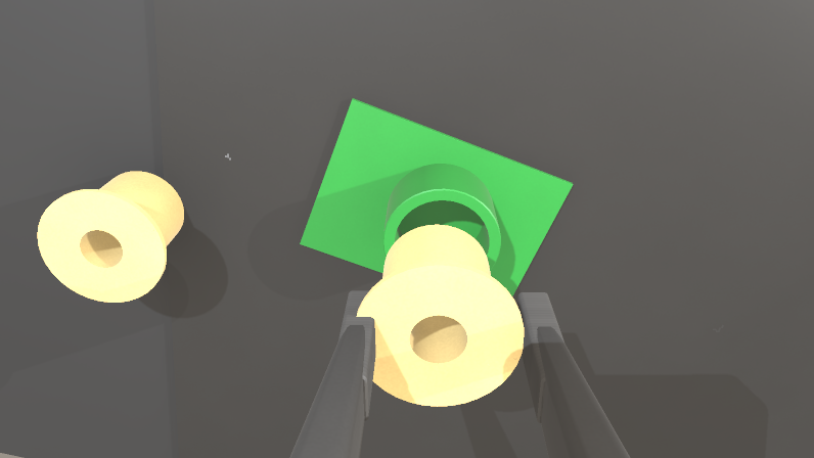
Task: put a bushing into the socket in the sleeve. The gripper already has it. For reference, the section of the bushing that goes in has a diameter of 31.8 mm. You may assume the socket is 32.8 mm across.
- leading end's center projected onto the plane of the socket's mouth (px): x=435, y=231
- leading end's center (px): x=436, y=271
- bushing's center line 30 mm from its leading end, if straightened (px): x=438, y=332
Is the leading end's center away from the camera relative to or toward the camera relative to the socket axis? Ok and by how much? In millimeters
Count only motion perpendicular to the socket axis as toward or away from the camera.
toward, 4.8 mm
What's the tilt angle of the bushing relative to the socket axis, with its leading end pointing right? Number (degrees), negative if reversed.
0
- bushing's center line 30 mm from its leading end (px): x=438, y=332
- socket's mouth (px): x=441, y=243
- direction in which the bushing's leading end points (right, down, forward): [0.02, -0.39, 0.92]
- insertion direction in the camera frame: [0.02, -0.38, 0.92]
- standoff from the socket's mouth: 26.7 mm
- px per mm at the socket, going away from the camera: 2.6
